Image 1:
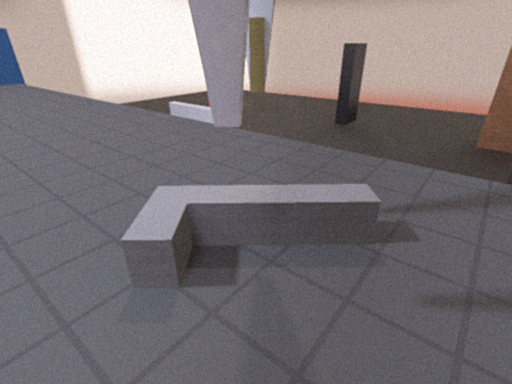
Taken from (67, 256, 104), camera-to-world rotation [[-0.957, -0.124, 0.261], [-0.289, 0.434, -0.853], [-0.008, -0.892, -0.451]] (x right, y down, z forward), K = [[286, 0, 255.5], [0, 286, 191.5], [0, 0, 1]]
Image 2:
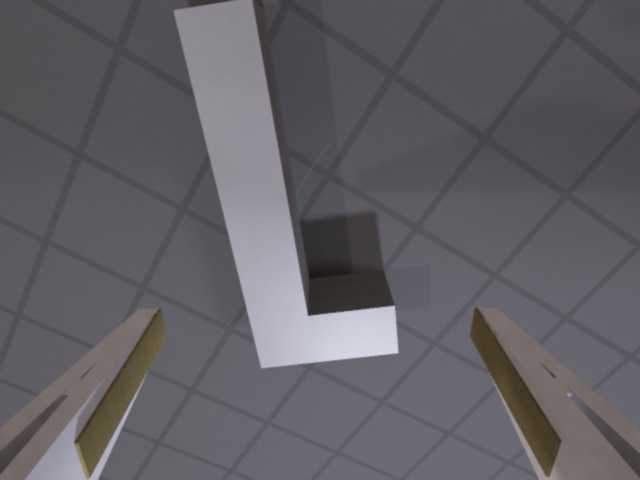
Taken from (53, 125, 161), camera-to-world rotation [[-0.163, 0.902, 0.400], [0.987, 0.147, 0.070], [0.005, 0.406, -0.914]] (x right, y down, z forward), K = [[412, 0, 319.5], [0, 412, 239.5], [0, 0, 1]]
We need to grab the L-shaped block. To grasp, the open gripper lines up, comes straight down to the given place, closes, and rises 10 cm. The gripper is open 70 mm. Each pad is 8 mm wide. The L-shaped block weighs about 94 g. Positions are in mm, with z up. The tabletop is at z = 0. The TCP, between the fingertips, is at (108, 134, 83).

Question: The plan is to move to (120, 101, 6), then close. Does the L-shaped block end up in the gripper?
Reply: Yes.
